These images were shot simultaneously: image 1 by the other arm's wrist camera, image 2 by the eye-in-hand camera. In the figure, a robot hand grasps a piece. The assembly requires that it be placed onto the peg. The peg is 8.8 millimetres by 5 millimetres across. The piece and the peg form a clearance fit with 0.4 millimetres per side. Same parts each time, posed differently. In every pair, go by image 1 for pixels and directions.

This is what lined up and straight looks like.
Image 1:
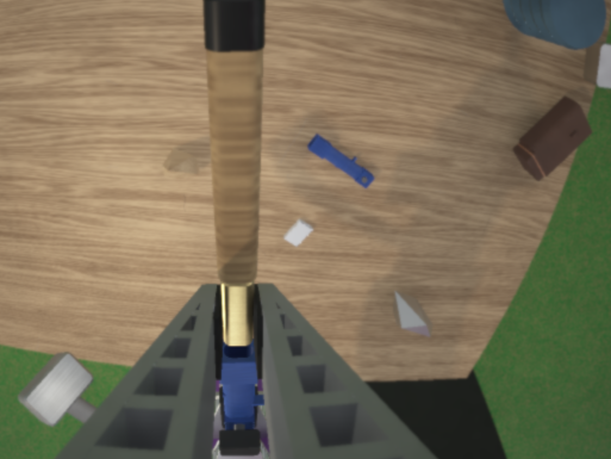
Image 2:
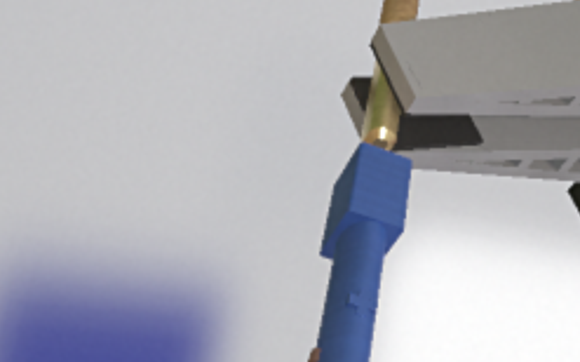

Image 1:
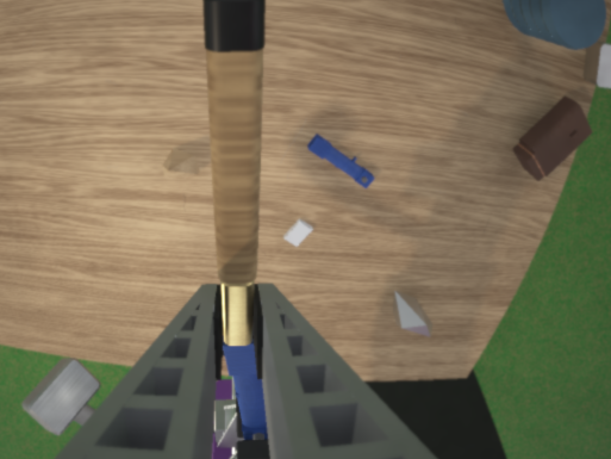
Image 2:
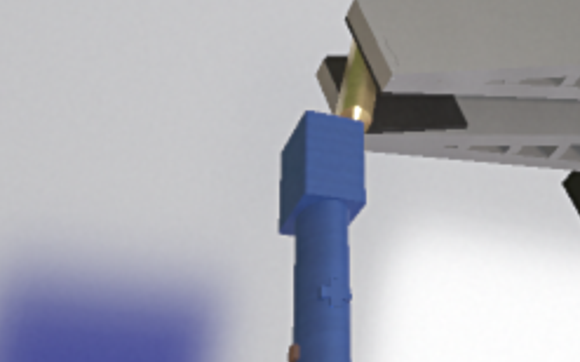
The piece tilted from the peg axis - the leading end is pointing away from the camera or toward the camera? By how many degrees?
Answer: away, 12°

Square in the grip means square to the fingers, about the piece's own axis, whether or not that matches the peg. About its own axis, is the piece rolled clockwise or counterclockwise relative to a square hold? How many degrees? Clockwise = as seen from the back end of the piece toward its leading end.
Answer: clockwise, 1°

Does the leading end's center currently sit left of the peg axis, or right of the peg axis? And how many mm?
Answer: right, 1.5 mm

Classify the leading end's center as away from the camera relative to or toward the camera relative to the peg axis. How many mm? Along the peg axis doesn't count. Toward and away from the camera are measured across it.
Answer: away, 4.0 mm

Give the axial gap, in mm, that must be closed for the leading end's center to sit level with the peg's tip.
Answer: 1.7 mm
